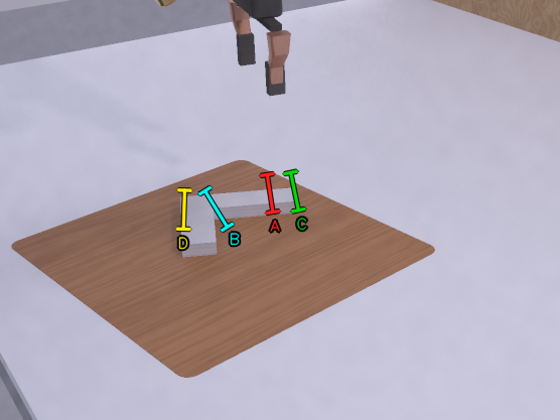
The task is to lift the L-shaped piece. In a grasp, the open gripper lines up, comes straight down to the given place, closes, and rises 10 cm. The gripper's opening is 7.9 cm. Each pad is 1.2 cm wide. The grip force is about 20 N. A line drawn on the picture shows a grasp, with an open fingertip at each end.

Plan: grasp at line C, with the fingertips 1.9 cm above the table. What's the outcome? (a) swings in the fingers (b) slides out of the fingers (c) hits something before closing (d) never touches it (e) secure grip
d
